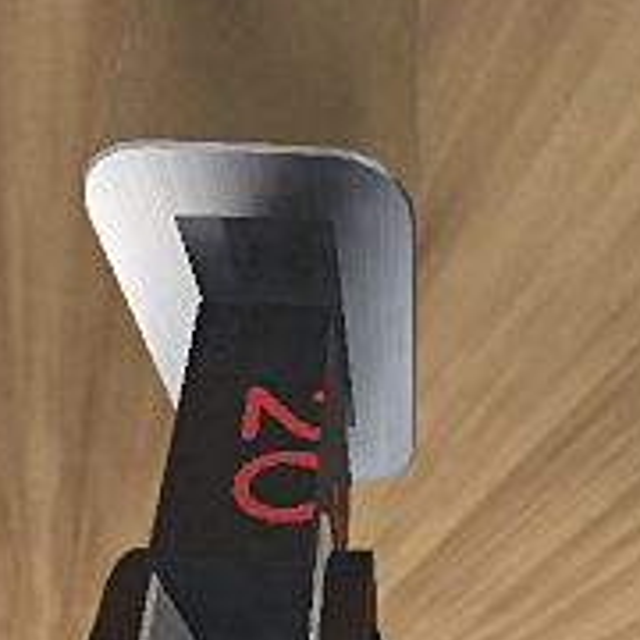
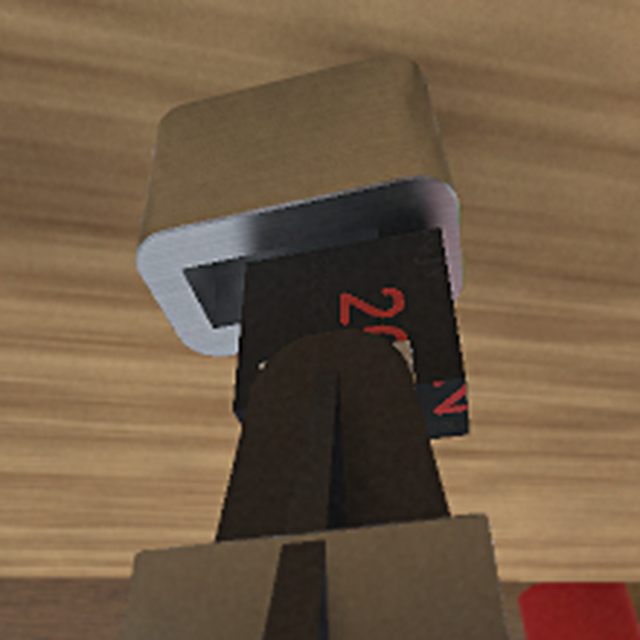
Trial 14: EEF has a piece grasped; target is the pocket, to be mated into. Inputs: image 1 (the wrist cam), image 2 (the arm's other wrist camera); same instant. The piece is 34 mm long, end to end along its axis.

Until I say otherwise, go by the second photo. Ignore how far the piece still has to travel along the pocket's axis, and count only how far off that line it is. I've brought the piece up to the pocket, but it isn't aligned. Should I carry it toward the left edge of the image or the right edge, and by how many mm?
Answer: The left edge, 11 mm
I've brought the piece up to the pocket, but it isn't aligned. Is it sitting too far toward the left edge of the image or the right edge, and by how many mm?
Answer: The right edge, 11 mm
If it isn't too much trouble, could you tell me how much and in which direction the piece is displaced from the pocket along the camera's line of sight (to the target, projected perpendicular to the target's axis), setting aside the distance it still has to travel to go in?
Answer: 1 mm toward the camera
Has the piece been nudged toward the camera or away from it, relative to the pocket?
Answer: Toward it
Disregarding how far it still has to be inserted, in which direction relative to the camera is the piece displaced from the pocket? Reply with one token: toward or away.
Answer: toward
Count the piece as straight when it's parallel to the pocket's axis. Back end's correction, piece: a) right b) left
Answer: a
